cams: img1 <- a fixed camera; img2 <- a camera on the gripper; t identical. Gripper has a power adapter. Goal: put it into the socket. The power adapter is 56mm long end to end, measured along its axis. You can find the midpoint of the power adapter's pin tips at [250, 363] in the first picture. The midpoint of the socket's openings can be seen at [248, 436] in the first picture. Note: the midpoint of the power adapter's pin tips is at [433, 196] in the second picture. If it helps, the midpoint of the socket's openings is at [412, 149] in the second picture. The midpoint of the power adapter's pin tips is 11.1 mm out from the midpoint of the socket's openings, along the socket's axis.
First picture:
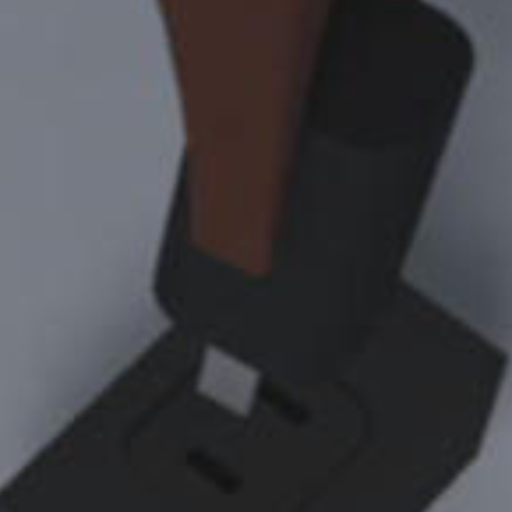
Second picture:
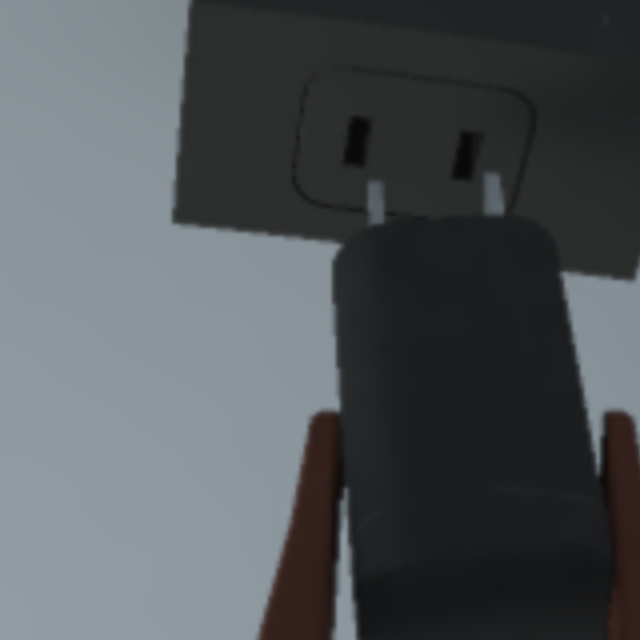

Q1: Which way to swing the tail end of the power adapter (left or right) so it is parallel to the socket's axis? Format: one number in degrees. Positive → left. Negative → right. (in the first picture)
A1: 4

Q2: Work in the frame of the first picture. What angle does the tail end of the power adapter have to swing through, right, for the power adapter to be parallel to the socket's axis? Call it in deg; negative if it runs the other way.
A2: -4

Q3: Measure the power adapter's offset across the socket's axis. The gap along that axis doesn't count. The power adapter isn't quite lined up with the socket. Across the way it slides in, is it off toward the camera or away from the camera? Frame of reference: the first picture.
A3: away

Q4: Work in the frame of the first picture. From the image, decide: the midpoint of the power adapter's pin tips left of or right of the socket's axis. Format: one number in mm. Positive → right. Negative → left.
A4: -1.2

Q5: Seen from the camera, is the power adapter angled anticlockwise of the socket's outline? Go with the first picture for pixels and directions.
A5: Yes

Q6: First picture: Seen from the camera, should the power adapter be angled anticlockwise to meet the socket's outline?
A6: No

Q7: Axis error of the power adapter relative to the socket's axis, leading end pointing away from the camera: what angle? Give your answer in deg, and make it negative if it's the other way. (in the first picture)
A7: -4
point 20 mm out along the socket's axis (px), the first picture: [263, 349]
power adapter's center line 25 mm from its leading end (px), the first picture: [288, 234]
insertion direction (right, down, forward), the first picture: [0.00, 0.60, 0.80]
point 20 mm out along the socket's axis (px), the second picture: [408, 267]
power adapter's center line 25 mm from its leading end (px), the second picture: [454, 367]
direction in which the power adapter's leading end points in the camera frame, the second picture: [-0.10, -0.80, 0.59]
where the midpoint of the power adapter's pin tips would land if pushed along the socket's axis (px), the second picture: [434, 133]
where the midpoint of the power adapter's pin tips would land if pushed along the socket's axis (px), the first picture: [242, 410]

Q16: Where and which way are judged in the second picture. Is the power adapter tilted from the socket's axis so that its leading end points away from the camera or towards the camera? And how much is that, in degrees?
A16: towards, 2°

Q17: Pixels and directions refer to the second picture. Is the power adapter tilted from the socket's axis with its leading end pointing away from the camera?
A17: no

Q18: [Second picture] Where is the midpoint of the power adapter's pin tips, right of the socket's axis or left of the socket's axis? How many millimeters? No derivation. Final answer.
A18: right, 2.5 mm

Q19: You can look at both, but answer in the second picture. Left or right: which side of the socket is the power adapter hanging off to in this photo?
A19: right
